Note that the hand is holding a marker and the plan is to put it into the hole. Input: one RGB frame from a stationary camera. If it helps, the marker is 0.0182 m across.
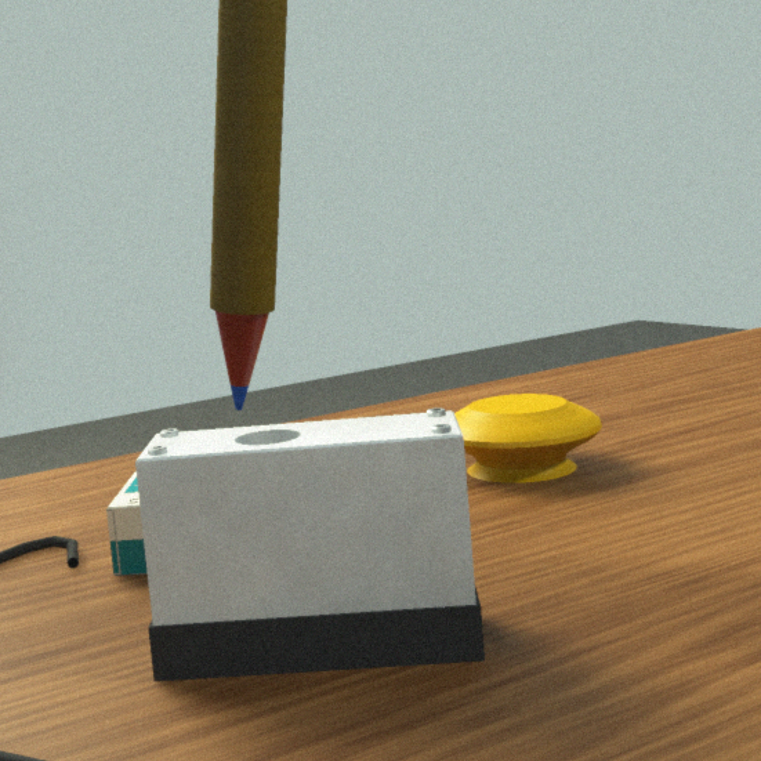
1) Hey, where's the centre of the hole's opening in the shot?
(267, 437)

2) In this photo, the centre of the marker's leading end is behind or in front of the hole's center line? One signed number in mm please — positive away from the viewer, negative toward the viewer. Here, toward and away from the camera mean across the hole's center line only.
-3.3

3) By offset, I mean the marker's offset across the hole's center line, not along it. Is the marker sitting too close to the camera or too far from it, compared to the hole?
Too close

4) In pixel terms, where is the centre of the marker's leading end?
(238, 409)

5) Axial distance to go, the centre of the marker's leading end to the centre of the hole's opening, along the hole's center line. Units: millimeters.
9.6 mm

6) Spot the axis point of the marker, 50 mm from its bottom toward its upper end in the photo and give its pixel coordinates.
(244, 234)

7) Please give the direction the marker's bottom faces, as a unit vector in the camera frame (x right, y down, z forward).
[-0.04, 0.98, 0.21]

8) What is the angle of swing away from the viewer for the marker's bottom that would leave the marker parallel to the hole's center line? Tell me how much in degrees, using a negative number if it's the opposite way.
-6

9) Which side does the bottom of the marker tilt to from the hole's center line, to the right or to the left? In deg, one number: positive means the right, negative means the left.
-7

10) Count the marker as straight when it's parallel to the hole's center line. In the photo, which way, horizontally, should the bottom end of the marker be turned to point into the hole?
Right

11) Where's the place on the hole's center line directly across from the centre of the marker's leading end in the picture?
(264, 404)

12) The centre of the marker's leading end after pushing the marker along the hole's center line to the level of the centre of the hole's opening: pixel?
(242, 442)

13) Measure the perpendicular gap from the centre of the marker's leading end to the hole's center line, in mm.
8.1 mm
